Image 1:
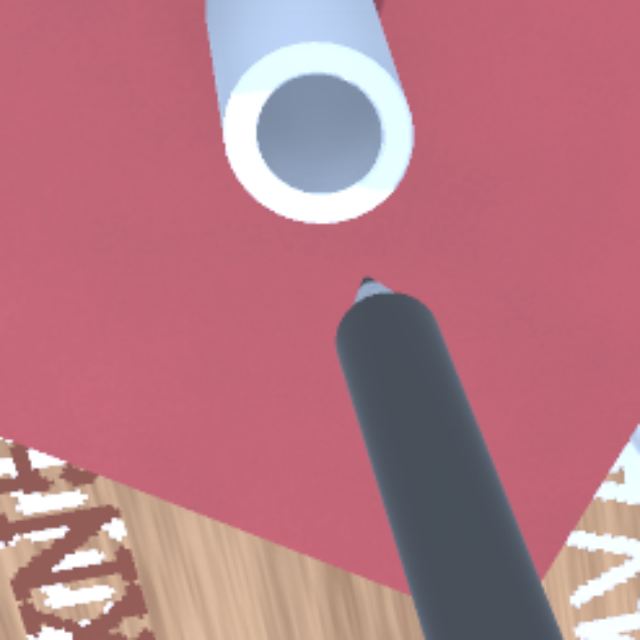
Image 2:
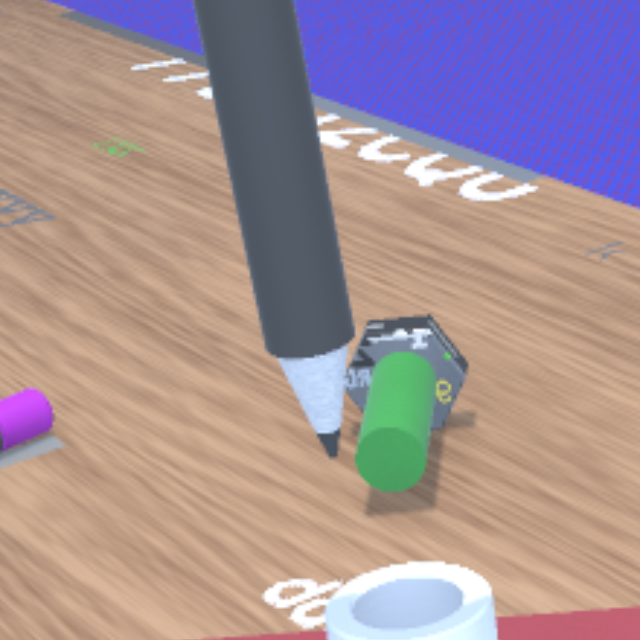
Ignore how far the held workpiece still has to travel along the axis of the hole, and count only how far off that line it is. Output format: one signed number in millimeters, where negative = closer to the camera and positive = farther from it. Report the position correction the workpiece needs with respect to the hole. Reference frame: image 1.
-9
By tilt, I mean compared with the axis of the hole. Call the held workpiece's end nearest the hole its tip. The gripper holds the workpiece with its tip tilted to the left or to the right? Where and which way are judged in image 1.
The tip is tilted to the left.
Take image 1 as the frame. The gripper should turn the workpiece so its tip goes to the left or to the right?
So the tip goes to the right.
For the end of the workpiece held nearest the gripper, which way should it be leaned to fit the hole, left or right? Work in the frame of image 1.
left
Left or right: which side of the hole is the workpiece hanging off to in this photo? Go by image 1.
right
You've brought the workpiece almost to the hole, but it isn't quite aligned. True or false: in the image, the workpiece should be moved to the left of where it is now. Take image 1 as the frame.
True
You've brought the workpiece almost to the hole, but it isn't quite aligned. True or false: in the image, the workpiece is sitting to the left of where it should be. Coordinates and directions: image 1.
False
